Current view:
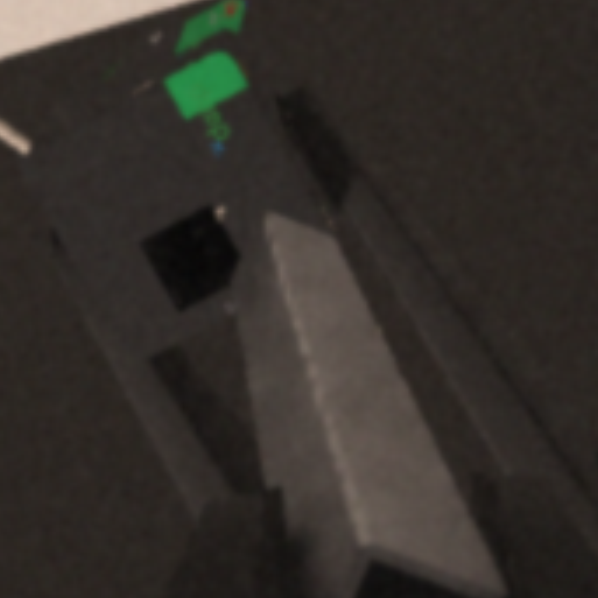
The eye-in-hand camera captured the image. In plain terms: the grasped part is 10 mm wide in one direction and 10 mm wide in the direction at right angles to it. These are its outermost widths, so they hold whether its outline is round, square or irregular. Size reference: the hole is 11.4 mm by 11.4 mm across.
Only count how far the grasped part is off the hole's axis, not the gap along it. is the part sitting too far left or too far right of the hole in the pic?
too far right
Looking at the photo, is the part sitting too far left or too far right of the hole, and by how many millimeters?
Too far right, 11.3 mm
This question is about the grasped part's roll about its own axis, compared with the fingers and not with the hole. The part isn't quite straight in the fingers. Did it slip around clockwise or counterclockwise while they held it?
It slipped around clockwise, 27 degrees.
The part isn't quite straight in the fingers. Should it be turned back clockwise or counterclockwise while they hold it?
It should be turned back counterclockwise, 27 degrees.
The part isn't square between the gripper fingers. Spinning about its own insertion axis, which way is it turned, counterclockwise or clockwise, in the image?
clockwise
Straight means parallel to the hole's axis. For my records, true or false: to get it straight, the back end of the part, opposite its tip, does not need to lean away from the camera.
False
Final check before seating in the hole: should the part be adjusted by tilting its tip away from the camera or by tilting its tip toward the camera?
It should be adjusted by tilting its tip 7° toward the camera.
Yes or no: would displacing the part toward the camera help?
No
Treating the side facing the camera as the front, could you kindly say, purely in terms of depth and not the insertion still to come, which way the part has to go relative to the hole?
Toward the back
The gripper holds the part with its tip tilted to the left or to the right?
The tip is tilted to the left.
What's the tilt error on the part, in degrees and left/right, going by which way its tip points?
4° left
